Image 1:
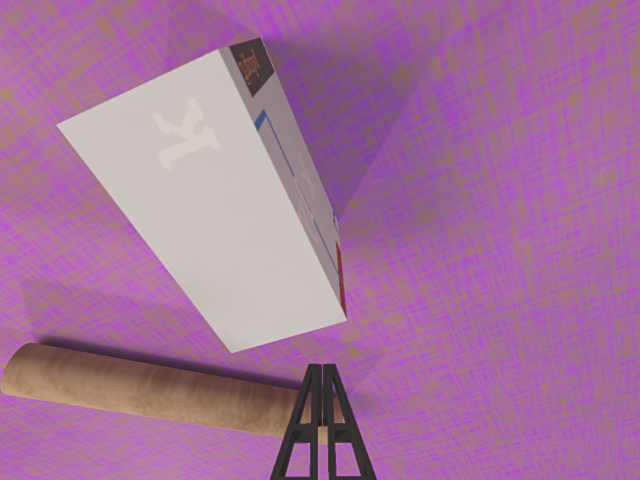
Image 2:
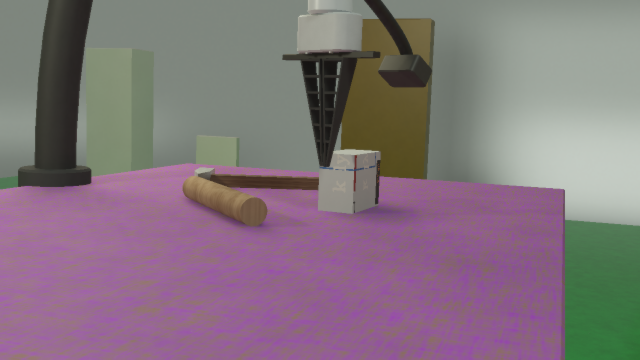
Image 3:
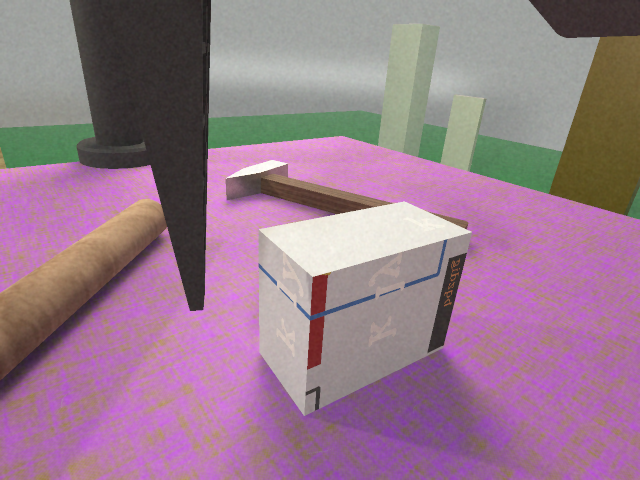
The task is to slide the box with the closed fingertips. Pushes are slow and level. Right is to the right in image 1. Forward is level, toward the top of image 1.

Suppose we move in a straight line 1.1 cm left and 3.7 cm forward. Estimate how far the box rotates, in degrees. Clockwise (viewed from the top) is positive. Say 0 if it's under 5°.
0

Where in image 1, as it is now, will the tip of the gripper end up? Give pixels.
[289, 294]

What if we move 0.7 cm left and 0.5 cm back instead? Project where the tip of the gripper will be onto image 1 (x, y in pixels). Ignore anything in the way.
[303, 375]

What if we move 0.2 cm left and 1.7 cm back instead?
[317, 393]

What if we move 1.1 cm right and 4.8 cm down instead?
[343, 287]

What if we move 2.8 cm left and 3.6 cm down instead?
[261, 304]

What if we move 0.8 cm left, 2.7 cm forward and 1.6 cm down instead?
[301, 285]

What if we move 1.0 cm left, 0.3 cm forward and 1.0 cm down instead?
[296, 341]

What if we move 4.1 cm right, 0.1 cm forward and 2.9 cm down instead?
[411, 313]
